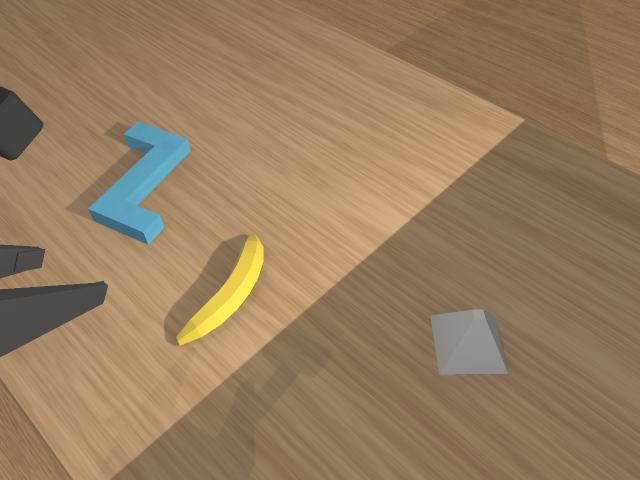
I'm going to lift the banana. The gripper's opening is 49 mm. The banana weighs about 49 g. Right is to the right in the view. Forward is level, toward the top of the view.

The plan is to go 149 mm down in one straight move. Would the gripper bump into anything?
No
